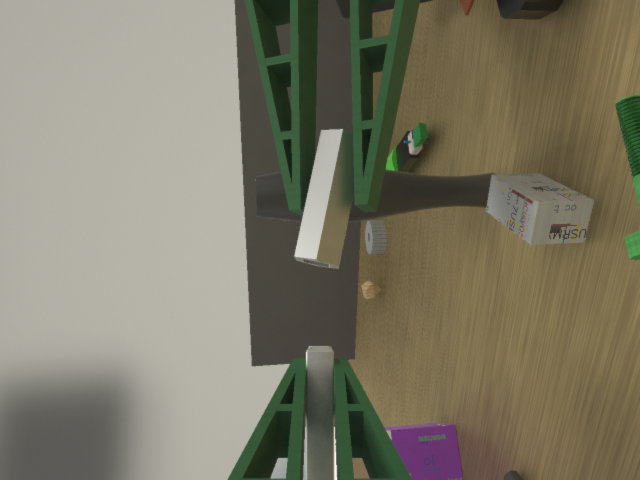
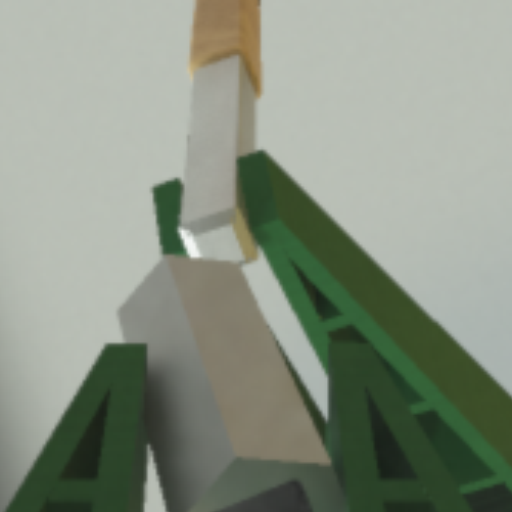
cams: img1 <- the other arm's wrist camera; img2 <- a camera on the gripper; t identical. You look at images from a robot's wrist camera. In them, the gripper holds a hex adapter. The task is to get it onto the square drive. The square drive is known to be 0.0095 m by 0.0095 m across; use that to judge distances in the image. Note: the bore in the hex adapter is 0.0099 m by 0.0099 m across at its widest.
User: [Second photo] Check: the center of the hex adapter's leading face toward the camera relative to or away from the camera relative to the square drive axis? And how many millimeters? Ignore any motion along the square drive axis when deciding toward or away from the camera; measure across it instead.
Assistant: Toward, 5.0 mm

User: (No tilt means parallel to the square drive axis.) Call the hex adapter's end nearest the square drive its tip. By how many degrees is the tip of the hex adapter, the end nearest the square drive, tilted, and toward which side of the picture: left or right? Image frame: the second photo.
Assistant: 10.6° to the left

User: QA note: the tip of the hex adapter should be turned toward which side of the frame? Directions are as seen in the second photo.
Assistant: Right

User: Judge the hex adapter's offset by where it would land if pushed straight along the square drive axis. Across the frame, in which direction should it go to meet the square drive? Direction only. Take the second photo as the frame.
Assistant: right

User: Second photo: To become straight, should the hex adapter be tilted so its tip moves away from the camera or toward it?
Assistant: It should be tilted so its tip moves toward the camera.

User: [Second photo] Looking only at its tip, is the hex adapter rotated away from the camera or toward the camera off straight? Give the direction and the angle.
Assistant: Away from the camera, 4.4°
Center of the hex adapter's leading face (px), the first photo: (316, 263)
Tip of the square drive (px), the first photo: (320, 346)
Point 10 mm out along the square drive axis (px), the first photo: (320, 317)
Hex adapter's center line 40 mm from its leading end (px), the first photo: (337, 161)
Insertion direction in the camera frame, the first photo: [0.00, 0.99, -0.17]
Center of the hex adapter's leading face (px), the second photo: (190, 317)
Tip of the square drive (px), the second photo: (218, 248)
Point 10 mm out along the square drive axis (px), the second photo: (217, 280)
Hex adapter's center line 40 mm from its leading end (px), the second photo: (249, 486)
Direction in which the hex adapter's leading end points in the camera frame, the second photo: [-0.18, -0.24, 0.96]
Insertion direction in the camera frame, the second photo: [0.01, -0.30, 0.95]
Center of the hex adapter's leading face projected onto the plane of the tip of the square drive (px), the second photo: (197, 216)
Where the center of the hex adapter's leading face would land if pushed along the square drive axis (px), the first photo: (316, 345)

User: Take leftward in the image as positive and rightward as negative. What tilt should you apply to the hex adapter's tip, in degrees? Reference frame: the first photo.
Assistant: -11.4°

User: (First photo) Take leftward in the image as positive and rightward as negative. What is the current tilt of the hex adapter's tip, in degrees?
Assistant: 11.4°

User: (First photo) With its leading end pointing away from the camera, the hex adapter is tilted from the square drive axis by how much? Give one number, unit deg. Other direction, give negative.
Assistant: 0.2
